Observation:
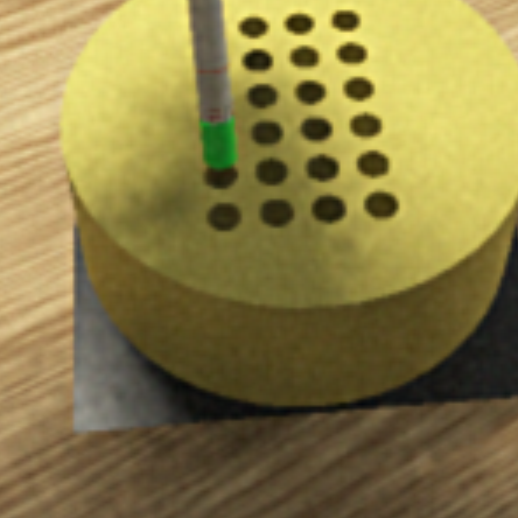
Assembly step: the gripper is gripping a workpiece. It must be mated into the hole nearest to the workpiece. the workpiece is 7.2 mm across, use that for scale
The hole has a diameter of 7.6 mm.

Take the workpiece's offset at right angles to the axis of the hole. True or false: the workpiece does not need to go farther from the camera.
False
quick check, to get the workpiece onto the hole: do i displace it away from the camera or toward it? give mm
away from the camera, 3 mm
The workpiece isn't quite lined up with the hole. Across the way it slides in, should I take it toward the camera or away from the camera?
away
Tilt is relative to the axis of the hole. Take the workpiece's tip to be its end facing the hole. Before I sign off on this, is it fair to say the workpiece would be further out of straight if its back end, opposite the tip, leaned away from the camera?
Yes
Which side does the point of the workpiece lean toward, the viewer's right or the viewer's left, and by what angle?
The viewer's right, 3°
